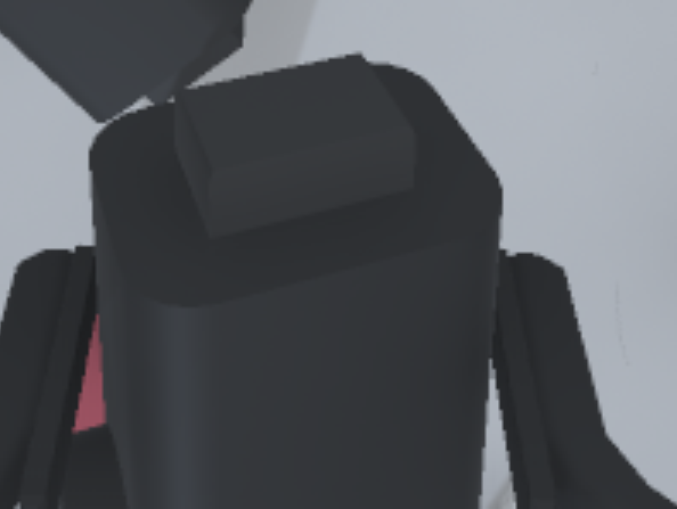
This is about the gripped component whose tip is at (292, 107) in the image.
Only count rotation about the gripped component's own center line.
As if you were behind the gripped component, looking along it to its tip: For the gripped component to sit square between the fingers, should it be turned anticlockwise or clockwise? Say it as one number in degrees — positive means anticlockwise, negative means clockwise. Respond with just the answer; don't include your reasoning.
+19.6
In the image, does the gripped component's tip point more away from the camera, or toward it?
toward
